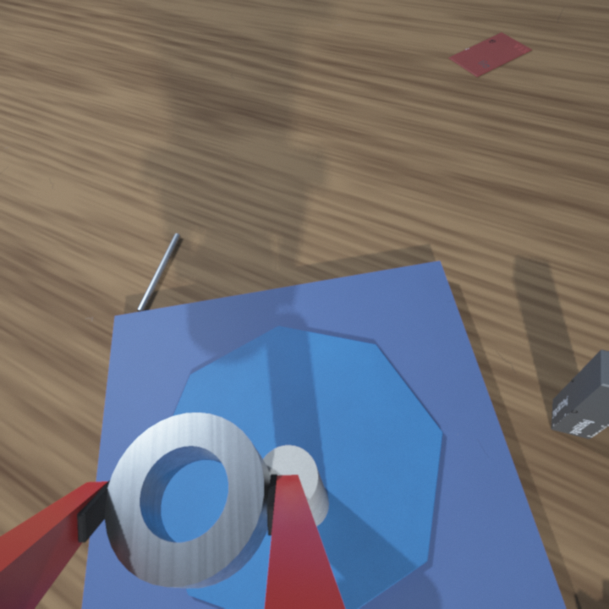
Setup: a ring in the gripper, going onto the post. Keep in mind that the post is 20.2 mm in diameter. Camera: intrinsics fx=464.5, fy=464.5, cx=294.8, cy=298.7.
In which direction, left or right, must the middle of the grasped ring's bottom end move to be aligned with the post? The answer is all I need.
right
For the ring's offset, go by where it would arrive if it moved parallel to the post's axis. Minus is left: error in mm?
-24 mm
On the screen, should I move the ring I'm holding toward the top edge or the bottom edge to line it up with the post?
top
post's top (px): (287,476)
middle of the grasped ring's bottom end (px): (201,502)
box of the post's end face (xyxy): [256, 445, 317, 510]
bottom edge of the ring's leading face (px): (192,588)
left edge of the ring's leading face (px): (130,503)
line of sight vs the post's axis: 14.1°
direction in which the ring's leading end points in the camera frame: [0.12, 0.54, 0.83]
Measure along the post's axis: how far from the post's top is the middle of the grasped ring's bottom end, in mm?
Unclear from nearly end-on: about 7 to 24 mm. A side view would help.
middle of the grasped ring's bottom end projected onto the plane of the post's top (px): (211,508)
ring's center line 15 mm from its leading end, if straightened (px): (184,493)
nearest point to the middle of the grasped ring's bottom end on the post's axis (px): (281,468)
